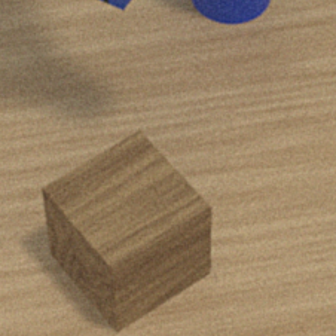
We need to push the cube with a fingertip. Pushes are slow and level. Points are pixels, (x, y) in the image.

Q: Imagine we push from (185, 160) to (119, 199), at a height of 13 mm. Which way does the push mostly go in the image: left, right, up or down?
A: left

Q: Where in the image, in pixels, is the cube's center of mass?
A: (128, 231)

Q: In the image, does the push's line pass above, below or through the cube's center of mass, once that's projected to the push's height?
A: Above it

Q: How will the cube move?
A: It slides, and turns counterclockwise by about 25° (seen from above).
